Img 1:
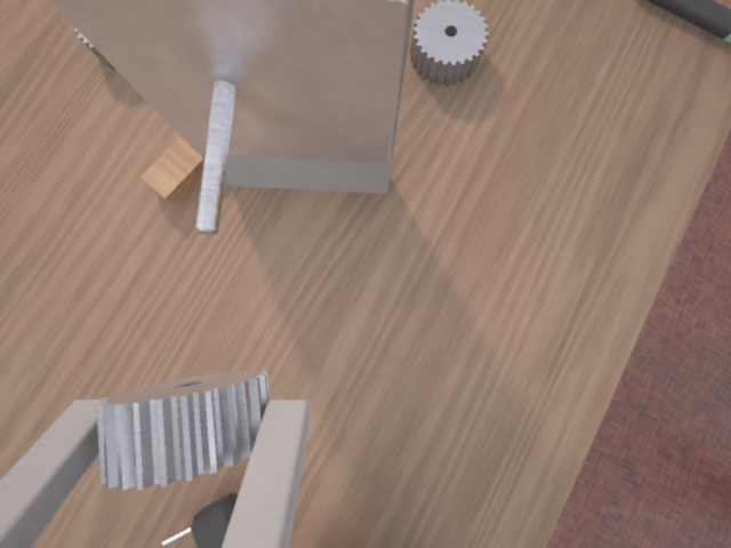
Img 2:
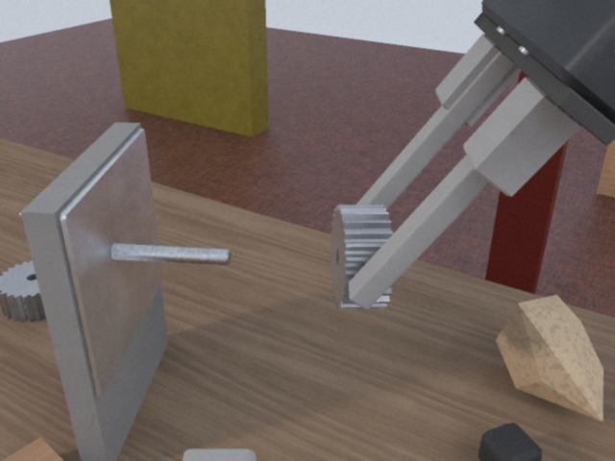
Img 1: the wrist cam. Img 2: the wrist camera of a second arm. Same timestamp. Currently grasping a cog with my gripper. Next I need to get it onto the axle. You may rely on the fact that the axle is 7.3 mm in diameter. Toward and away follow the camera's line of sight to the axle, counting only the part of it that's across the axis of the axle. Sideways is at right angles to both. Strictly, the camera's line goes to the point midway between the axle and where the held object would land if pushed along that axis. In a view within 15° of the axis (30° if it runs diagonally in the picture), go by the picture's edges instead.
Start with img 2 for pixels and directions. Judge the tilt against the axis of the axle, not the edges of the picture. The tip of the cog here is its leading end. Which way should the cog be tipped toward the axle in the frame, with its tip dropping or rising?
rising
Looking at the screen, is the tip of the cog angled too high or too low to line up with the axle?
Too low
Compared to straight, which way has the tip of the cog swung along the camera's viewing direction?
Toward the camera
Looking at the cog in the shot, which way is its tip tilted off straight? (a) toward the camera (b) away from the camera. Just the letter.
a
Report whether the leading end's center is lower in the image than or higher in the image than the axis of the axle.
Higher
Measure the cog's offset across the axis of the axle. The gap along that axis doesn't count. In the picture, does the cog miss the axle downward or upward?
It misses upward in the picture.
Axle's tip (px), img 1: (206, 232)
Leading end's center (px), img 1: (189, 384)
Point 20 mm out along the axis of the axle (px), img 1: (199, 291)
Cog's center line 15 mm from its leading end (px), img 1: (192, 434)
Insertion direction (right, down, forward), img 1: [0.06, -0.99, 0.15]
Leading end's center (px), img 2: (337, 257)
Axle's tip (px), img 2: (229, 257)
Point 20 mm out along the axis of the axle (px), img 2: (273, 259)
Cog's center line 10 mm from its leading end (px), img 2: (359, 256)
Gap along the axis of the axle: 49.2 mm
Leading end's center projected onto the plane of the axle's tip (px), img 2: (230, 251)
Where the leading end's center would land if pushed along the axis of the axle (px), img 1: (208, 231)
